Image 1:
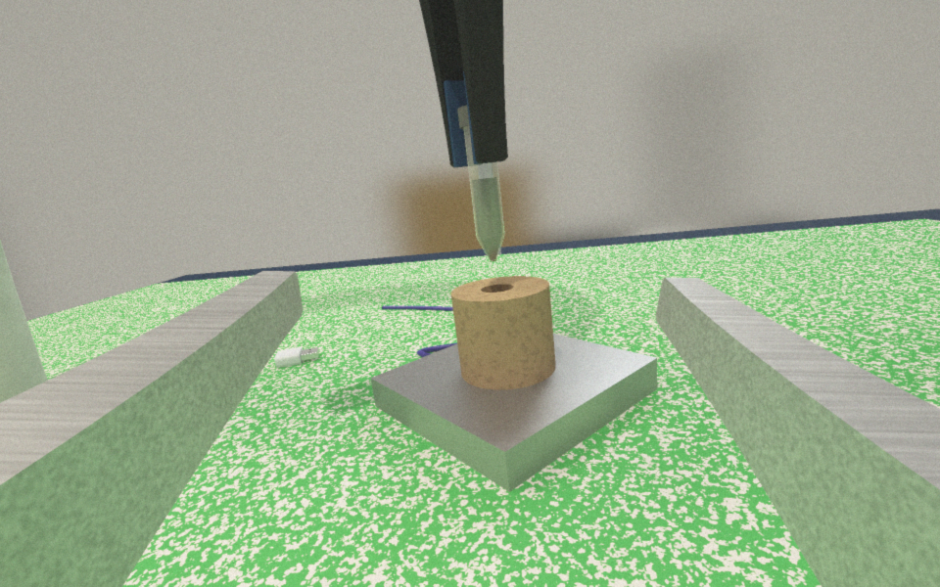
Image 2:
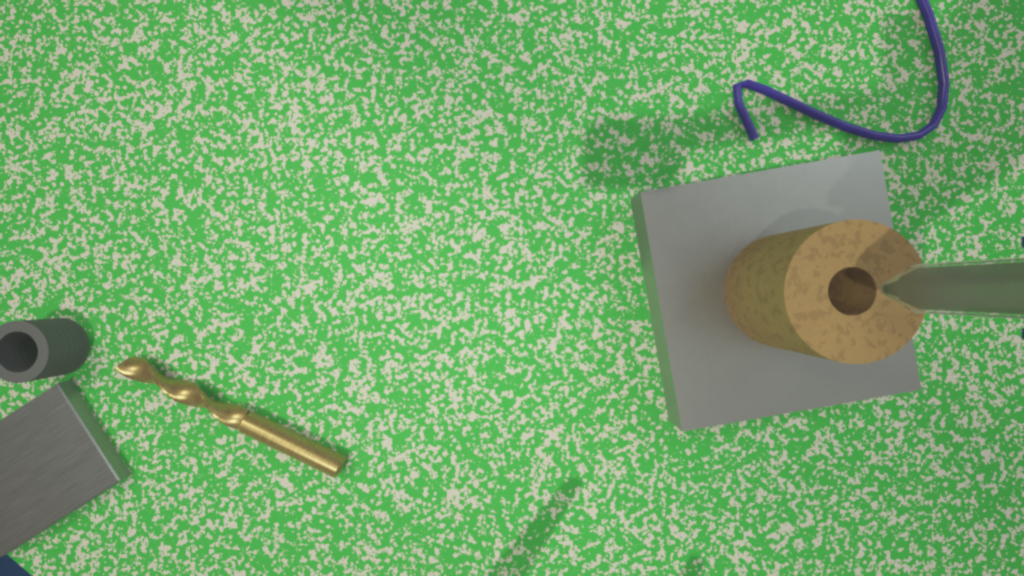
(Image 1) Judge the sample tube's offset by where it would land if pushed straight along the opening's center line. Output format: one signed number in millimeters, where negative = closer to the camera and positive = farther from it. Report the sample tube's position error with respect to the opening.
1
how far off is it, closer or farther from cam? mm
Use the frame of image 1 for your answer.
farther, 1 mm
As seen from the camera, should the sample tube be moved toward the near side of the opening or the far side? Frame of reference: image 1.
near
